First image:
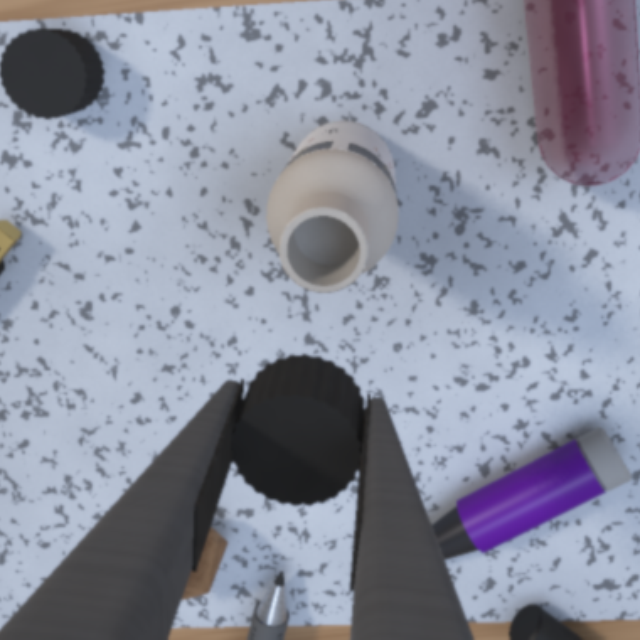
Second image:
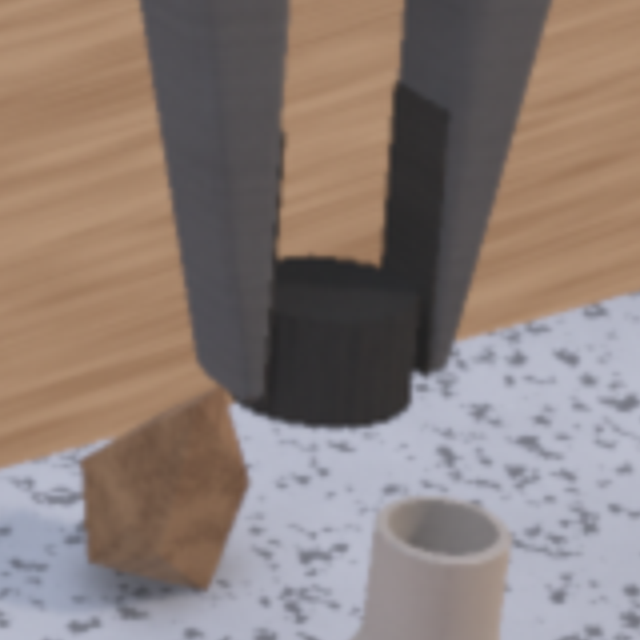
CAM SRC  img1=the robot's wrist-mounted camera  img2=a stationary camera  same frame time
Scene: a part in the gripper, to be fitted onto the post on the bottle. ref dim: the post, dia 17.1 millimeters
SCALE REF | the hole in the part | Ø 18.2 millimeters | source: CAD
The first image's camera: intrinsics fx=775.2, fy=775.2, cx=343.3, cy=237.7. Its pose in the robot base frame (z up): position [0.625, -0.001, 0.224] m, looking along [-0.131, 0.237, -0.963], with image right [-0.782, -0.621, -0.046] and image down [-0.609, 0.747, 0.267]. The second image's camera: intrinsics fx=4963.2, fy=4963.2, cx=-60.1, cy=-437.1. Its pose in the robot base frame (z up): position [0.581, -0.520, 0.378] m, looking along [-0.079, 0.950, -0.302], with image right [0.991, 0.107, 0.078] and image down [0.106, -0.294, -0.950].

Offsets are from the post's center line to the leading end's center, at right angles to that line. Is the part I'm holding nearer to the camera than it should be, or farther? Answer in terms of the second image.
It's farther than it should be.
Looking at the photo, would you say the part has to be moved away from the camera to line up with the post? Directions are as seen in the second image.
No
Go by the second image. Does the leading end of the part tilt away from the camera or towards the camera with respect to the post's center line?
towards
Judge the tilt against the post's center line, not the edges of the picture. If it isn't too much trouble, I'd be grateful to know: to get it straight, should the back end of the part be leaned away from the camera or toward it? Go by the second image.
Toward
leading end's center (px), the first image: [305, 407]
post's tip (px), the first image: [323, 251]
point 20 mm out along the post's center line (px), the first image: [314, 285]
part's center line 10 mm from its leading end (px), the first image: [298, 437]
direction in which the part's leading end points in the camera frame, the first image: [0.07, -0.35, 0.93]
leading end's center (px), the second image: [318, 394]
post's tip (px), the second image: [443, 527]
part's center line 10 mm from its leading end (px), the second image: [323, 321]
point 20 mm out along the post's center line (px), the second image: [460, 382]
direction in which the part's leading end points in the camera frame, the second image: [-0.05, 0.97, 0.22]
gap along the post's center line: 2.7 mm
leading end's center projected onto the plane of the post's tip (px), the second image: [316, 412]
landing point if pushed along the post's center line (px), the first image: [306, 401]
